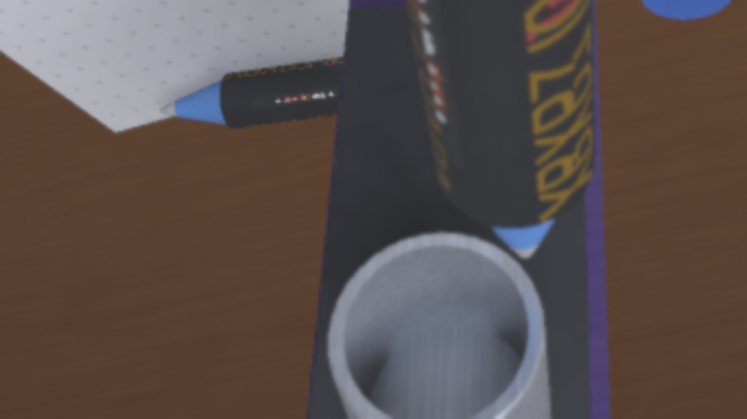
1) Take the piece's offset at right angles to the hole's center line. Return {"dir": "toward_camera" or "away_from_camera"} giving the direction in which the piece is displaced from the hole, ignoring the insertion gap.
{"dir": "away_from_camera"}
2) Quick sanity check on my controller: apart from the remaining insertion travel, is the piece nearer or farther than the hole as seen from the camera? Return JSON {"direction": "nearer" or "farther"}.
{"direction": "farther"}
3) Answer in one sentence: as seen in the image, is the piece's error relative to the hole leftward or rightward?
Its error is rightward.
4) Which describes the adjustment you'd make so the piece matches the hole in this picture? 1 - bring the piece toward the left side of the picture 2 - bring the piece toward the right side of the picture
1
